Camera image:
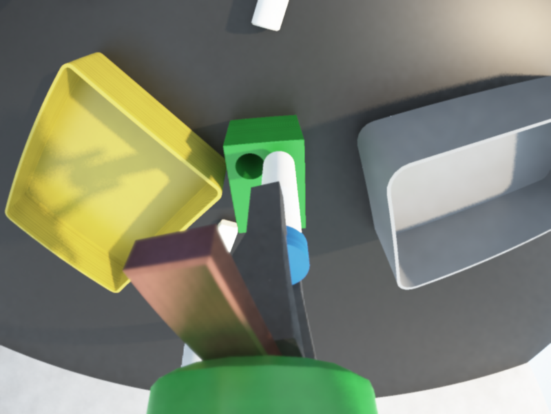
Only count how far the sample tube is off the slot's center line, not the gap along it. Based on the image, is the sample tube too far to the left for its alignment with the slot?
No

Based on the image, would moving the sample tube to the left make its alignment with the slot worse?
No

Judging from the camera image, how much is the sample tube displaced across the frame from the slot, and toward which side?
17.7 mm toward the right

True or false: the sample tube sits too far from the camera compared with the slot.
False
